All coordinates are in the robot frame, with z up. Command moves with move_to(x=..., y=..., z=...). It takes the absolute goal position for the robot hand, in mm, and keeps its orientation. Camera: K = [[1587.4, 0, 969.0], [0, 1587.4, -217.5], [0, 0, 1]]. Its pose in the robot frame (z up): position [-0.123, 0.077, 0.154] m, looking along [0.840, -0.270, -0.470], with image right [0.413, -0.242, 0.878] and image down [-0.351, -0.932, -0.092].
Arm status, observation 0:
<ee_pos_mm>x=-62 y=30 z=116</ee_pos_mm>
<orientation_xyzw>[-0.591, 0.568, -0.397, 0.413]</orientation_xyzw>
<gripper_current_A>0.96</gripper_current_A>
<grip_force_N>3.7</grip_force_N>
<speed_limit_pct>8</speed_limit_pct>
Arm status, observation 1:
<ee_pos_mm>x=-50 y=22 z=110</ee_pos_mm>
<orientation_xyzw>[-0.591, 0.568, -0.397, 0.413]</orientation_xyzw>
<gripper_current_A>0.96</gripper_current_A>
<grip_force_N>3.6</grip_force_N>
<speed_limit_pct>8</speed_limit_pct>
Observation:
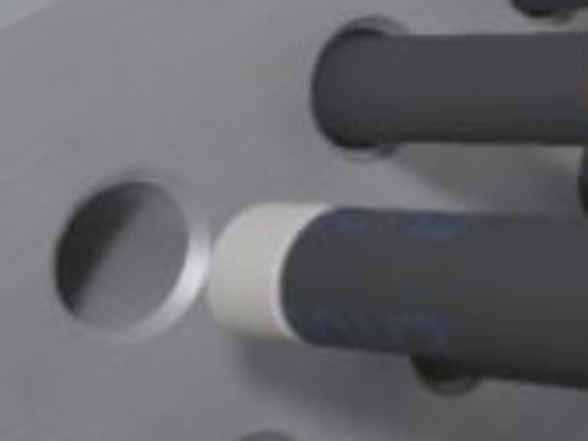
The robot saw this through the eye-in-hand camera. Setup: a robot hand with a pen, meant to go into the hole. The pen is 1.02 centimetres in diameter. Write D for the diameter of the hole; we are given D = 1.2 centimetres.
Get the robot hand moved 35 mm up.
move_to(x=-50, y=22, z=145)

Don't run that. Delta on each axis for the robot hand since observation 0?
x=12 y=-8 z=-6

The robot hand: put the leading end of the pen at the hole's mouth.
move_to(x=-50, y=22, z=94)
